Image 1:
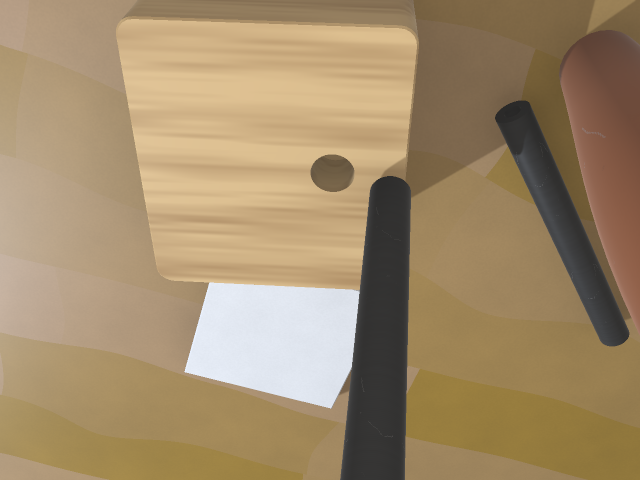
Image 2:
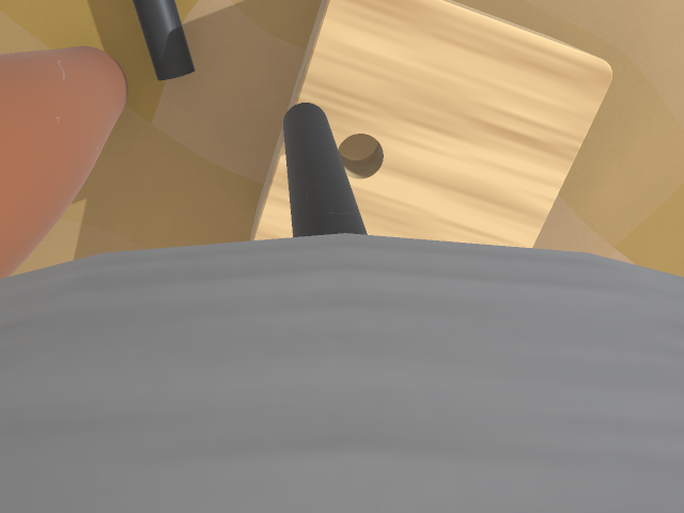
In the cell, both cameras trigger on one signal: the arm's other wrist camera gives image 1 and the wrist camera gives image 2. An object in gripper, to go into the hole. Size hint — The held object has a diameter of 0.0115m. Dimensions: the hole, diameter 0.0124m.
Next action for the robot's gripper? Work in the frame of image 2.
Swing the object's tail end 3 degrees to the left, pivoting on its leading end. Move the object 14 mm to the right and 9 mm toward the bottom of the picture. Then slide it straight in.
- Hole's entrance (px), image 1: [332, 173]
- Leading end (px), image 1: [390, 193]
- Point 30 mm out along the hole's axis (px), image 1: [326, 238]
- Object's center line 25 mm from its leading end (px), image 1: [386, 250]
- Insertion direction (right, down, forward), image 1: [0.06, -0.60, 0.79]
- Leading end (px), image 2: [305, 125]
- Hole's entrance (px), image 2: [360, 156]
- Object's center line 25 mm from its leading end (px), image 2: [311, 150]
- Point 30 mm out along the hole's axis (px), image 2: [367, 193]
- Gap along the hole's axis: 2 mm
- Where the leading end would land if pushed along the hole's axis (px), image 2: [305, 122]
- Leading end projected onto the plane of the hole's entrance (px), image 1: [390, 188]
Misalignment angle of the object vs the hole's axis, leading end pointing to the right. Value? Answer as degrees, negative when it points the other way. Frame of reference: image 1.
3
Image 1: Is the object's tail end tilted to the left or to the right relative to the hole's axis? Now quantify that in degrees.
3 degrees left
